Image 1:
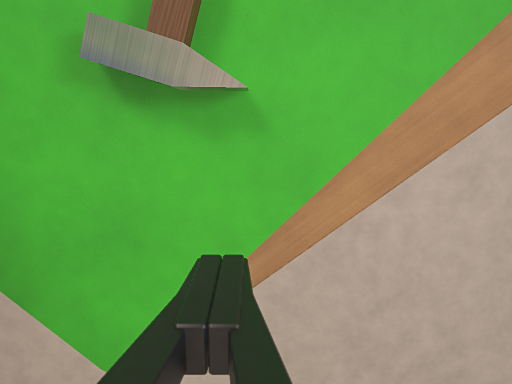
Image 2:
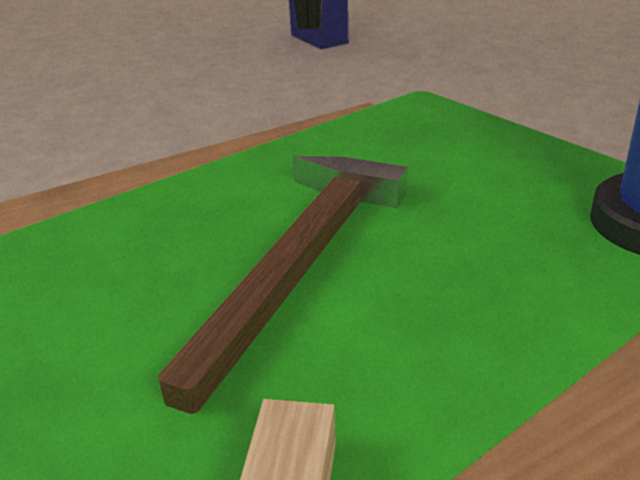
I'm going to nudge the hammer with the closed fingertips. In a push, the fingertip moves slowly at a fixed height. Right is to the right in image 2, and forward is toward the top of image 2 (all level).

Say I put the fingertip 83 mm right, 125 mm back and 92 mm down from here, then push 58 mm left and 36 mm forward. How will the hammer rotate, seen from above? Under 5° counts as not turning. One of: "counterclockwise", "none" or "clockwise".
counterclockwise
